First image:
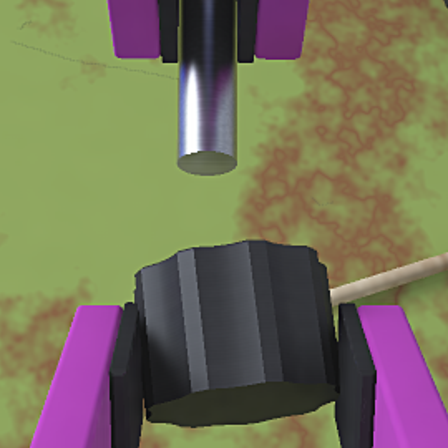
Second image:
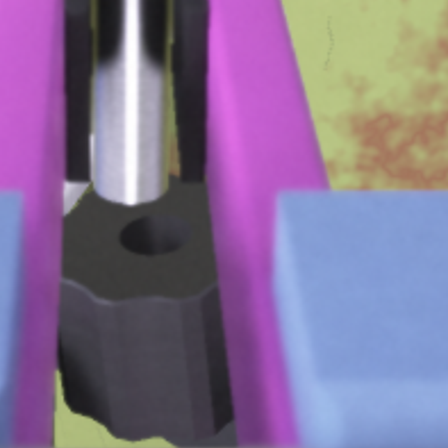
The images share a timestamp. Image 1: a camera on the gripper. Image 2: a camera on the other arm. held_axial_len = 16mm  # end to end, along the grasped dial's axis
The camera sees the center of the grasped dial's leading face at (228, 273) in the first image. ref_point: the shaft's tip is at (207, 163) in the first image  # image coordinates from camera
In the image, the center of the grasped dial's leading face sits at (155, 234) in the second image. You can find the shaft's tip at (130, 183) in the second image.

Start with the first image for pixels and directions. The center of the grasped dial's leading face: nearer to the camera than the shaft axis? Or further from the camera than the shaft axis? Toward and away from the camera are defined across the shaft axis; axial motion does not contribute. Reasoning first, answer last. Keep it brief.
The first image: leading end at (228, 273), shaft at (207, 163)
The second image: leading end at (155, 234), shaft at (130, 183)
Let g be the gap along the axis, d the offset away from the first image's camera, and s the offset to the right in the first image
s ≈ 2.5 mm
In the first image it looks 12.8 mm out along the axis: 0.91 g + 0.41 d = 12.8
In the second image it looks 4.9 mm out along the axis: 0.86 g - 0.51 d = 4.9
Solving: g = 10.5 mm, d = 8.0 mm
Answer: Further
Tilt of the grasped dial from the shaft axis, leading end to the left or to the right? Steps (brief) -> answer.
Leading end at (228, 273)
10 mm back along its center line: (238, 355)
If it were straight, that would be at (228, 355)
The difference has a component of 9.7 px to the right
At about 8.67 px/mm, that's 9.7 / 8.67 = 1.1 mm
Its rear end leans asin(1.1 / 10) = 6° that way, so its leading end points to the left
Answer: Left
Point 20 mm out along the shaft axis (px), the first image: (206, 332)
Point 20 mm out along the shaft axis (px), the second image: (129, 365)
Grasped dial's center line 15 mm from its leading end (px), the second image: (170, 359)
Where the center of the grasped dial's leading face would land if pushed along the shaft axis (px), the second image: (156, 140)
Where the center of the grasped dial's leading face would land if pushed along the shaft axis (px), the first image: (228, 191)
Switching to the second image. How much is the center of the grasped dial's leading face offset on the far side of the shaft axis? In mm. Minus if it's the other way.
+8.1
